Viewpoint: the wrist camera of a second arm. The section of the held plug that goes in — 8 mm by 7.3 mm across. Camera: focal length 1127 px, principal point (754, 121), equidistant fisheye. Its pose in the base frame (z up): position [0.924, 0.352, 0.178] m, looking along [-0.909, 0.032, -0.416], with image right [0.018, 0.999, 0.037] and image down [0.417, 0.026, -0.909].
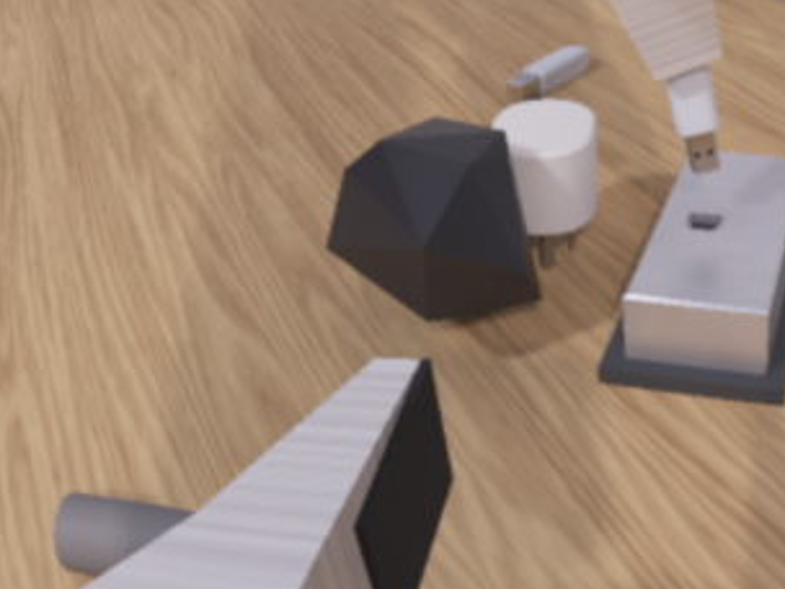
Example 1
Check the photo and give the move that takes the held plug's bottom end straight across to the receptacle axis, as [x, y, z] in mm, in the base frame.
[0.0, -0.1, 0.0]

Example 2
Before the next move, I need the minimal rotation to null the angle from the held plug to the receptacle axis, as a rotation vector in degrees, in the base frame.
[-12, 1, 0]

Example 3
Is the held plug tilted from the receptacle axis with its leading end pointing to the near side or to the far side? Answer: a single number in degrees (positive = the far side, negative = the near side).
-2
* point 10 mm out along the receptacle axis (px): (704, 189)
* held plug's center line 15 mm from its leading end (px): (695, 116)
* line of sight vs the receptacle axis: 60°
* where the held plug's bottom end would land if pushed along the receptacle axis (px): (704, 222)
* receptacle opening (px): (704, 222)

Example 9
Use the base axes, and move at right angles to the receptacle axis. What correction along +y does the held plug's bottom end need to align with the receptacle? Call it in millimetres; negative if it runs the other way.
-0.1
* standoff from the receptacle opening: 16.8 mm

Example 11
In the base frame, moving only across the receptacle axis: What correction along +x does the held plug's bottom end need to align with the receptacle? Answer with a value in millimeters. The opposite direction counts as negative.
0.0
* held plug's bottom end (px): (705, 167)

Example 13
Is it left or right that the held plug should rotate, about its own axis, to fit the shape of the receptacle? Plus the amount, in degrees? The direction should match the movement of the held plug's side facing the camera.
Hard to tell from this view: probably between 48° left and 8° left. A closer look or another angle would help.

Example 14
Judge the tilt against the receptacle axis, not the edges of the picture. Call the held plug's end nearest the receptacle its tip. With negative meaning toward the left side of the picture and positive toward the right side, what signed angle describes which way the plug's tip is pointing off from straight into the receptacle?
+12°

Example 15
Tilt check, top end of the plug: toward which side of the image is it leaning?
Left
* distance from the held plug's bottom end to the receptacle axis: 0.1 mm
